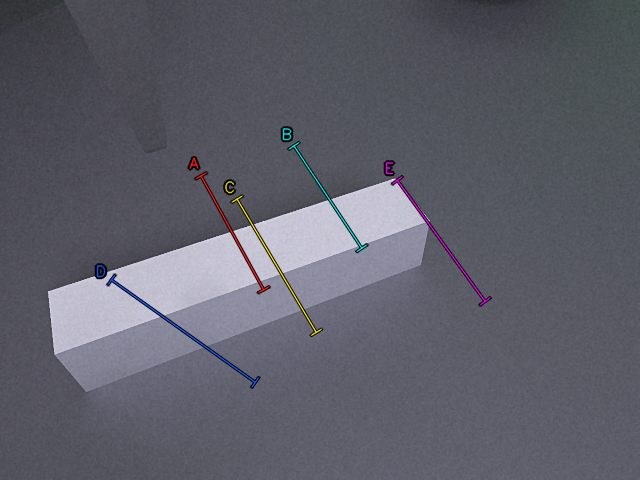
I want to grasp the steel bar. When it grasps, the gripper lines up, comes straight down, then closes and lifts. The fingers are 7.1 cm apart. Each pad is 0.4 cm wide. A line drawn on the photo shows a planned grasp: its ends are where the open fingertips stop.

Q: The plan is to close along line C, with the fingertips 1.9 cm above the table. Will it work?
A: Yes.
